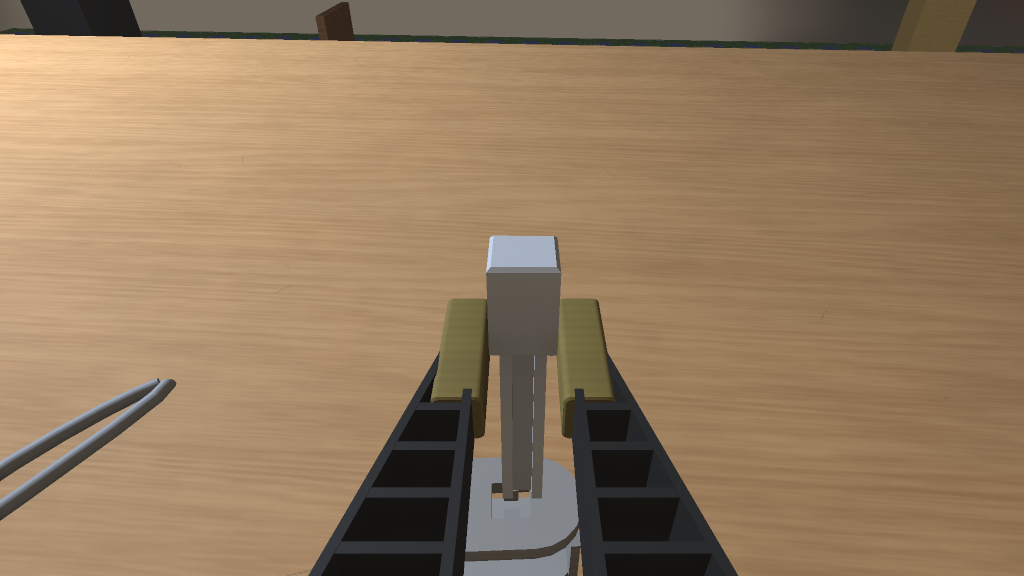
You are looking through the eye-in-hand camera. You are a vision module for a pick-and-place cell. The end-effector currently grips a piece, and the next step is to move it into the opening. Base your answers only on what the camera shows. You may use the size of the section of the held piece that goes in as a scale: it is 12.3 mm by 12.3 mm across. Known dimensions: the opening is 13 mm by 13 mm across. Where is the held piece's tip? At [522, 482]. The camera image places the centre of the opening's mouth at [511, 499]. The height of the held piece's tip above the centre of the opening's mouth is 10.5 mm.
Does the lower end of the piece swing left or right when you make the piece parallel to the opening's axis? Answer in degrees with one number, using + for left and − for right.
0
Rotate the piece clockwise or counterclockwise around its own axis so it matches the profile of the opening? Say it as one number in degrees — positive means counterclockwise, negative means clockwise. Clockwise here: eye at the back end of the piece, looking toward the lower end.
+2
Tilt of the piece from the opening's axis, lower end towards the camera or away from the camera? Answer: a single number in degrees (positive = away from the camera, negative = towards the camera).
-3
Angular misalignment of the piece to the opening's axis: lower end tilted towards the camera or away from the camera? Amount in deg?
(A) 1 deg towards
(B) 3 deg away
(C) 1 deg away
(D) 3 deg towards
D
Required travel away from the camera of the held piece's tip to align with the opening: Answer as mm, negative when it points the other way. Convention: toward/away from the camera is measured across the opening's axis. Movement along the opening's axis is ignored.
+1
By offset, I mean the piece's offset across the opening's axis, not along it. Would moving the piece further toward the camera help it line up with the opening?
No
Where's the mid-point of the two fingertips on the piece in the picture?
[523, 317]
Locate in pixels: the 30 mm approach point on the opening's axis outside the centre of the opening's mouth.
[510, 441]
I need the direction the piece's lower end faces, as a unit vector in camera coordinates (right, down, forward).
[-0.01, 0.84, 0.54]
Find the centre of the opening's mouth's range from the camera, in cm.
20.2 cm
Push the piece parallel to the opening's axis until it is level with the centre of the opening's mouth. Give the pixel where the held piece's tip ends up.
[522, 501]
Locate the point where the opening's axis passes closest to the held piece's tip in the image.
[510, 480]
